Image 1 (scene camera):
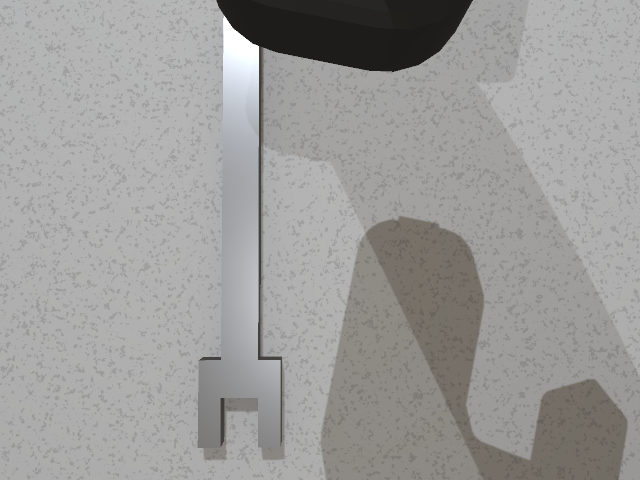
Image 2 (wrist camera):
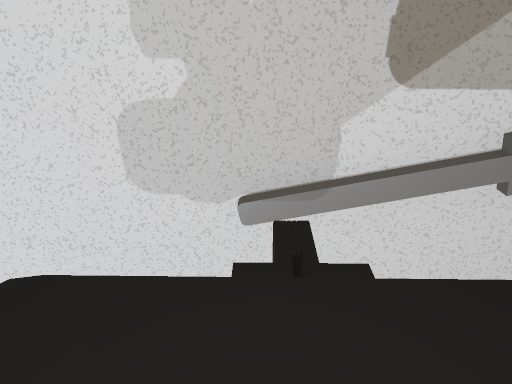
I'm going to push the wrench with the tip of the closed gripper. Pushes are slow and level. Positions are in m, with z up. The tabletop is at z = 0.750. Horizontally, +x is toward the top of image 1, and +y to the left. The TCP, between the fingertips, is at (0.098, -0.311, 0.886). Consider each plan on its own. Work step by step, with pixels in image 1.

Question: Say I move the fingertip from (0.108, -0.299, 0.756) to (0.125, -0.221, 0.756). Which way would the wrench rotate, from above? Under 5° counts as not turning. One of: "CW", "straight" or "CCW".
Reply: Center of mass: (241, 244)
Path: (323, 65) to (190, 36)
Looking along the push, its line passes 0.112 m right of the center of mass.
Pushing on the right turns it counterclockwise.
Answer: CCW

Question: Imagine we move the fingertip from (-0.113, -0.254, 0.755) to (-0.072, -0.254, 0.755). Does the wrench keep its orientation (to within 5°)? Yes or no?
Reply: Center of mass: (241, 244)
Path: (241, 454) to (242, 378)
The line of the push goes through the center of mass.
That leaves almost no lever to turn it.
Answer: Yes

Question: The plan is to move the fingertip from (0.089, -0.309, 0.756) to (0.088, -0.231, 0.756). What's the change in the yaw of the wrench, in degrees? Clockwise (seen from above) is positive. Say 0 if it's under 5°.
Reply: Center of mass: (241, 244)
Path: (340, 97) to (205, 97)
Looking along the push, its line passes 0.085 m right of the center of mass.
Pushing on the right turns it counterclockwise.
Answer: -16

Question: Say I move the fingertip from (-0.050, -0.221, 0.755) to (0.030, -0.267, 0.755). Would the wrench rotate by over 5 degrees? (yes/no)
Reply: Center of mass: (241, 244)
Path: (185, 338) to (267, 198)
Looking along the push, its line passes 0.001 m left of the center of mass.
That leaves almost no lever to turn it.
Answer: no
